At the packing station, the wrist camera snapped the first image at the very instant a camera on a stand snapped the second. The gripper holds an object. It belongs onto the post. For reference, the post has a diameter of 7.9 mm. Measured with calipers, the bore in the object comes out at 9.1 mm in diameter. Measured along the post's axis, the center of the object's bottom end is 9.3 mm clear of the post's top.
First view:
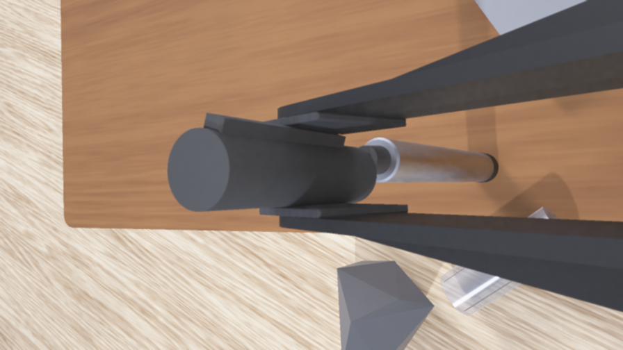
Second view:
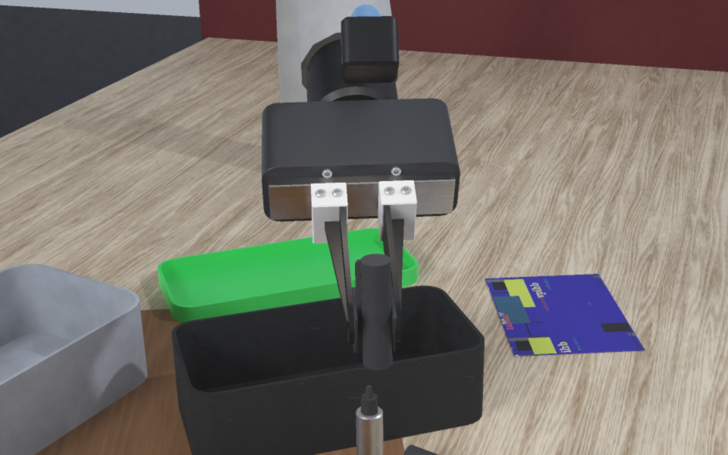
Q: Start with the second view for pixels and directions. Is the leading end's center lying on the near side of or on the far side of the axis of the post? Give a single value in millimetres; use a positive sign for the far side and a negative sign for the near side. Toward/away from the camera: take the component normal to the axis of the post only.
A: 4
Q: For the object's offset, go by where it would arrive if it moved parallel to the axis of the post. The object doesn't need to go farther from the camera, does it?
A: No, it doesn't.
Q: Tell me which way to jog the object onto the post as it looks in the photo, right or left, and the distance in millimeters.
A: Left, 4 millimeters
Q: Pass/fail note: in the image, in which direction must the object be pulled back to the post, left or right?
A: Left
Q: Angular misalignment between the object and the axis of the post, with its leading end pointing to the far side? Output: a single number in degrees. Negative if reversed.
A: -0.2
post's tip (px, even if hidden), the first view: (355, 158)
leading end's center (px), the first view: (351, 174)
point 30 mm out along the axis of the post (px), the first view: (286, 153)
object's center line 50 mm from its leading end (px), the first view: (200, 169)
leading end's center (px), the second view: (377, 363)
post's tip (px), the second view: (369, 386)
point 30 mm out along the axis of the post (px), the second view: (368, 327)
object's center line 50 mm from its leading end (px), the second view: (375, 261)
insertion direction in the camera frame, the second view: [0.02, 0.92, 0.39]
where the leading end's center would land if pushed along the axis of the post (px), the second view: (377, 381)
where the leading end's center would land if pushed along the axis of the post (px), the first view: (369, 175)
